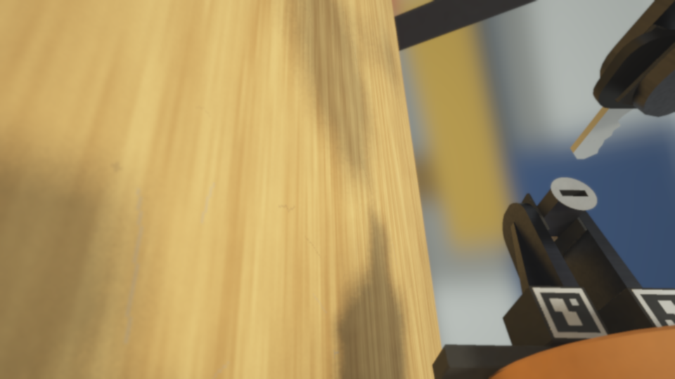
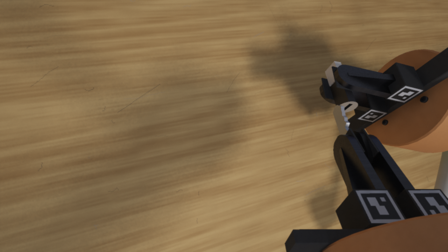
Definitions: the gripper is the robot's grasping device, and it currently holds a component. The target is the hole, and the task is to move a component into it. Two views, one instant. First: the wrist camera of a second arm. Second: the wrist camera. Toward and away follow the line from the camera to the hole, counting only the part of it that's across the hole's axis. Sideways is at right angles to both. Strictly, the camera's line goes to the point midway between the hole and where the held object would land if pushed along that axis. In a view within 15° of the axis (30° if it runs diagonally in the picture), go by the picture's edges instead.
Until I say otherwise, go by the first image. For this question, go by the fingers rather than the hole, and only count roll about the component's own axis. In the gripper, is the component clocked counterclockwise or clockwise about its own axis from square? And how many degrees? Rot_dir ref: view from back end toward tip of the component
Clockwise, 11 degrees
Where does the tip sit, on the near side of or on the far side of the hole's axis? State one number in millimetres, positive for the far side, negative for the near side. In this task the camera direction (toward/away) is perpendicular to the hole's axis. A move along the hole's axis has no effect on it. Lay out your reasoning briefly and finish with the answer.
The first image: tip at (579, 156), hole at (573, 193)
The second image: tip at (337, 106), hole at (346, 107)
Let g be the gap along the axis, d the offset away from the first image's camera, and s the offset to the right in the first image
s ≈ -6.3 mm
In the first image it looks 12.1 mm out along the axis: 0.78 g + 0.63 d + 0.02 s = 12.1
In the second image it looks -2.7 mm out along the axis: 0.87 g - 0.49 d + 0.03 s = -2.7
Solving: g = 4.7 mm, d = 13.5 mm
=> 13.5
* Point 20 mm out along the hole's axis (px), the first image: (610, 152)
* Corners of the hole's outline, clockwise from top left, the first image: (558, 189), (584, 190), (588, 196), (562, 196)
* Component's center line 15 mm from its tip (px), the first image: (605, 125)
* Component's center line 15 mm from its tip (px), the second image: (343, 124)
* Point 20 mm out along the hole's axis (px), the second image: (355, 130)
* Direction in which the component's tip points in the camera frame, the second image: [-0.04, -0.87, 0.49]
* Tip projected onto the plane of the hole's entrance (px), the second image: (335, 100)
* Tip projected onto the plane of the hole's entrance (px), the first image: (571, 165)
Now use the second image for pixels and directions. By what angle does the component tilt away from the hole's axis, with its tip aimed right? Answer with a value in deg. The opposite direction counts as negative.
-1
